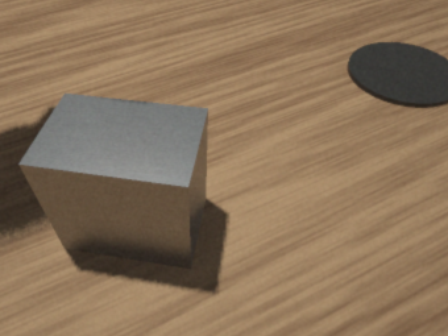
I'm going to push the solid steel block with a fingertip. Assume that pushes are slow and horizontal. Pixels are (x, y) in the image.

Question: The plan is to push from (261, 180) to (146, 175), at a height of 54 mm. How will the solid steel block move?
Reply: It slides, and turns clockwise by about 10° (seen from above).

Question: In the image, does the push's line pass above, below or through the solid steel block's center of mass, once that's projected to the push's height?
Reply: Below it

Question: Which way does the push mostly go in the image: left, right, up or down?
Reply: left
